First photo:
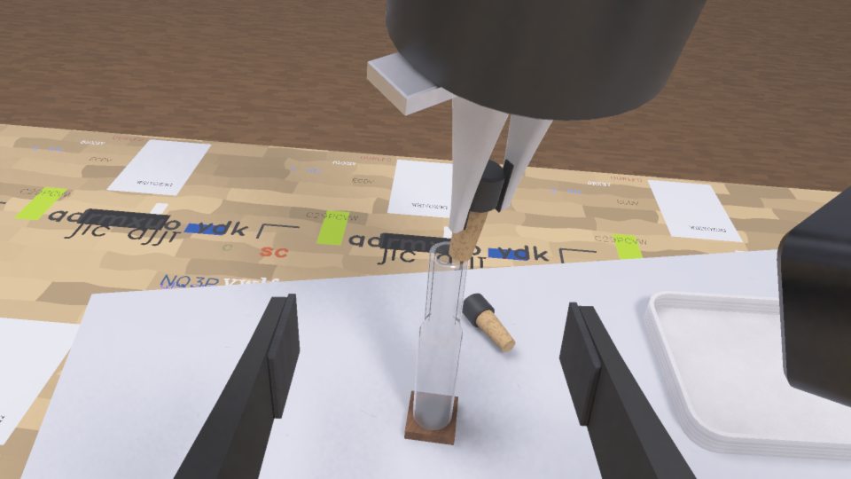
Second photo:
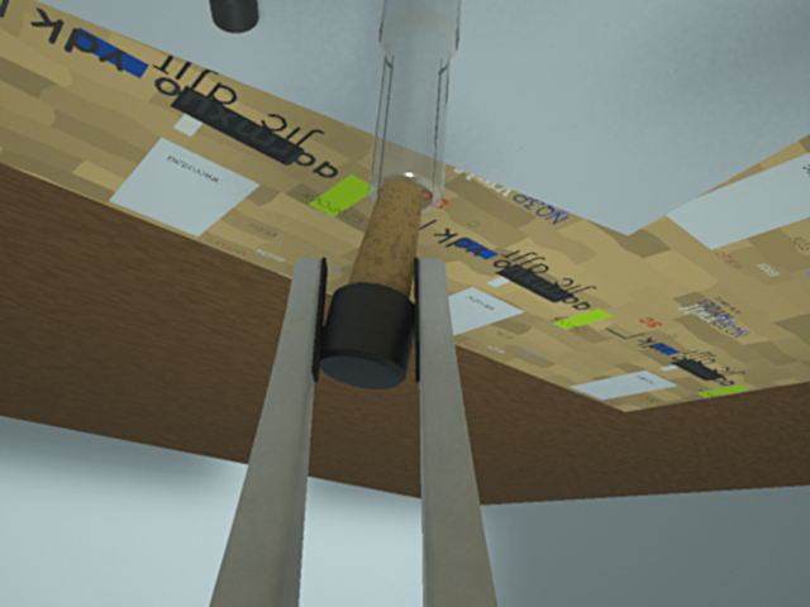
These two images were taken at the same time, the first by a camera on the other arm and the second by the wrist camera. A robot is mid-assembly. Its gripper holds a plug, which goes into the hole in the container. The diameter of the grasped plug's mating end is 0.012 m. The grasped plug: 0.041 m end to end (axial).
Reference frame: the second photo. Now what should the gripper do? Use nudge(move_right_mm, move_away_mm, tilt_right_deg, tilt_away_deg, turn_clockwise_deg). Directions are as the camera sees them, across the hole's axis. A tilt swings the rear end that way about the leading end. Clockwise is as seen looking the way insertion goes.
nudge(0.8, 5.9, 7, 3, 0)

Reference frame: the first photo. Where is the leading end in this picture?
[460, 254]

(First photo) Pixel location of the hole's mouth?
[449, 253]

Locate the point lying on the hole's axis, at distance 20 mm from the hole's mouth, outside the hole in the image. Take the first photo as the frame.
[453, 214]

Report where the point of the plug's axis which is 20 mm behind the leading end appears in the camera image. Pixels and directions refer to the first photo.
[471, 213]

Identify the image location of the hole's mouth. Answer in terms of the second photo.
[405, 196]

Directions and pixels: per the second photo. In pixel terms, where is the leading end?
[401, 195]

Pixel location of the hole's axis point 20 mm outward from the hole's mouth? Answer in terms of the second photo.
[397, 277]

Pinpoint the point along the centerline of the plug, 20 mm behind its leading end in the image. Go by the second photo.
[382, 276]

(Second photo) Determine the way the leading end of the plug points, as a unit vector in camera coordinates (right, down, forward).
[0.19, -0.87, 0.46]

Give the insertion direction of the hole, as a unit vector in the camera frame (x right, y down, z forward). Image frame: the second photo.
[0.08, -0.91, 0.41]

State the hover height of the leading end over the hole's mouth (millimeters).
3.6

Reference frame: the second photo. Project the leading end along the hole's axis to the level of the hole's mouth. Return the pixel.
[402, 180]

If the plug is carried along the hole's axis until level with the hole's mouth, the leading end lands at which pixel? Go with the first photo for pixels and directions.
[459, 260]
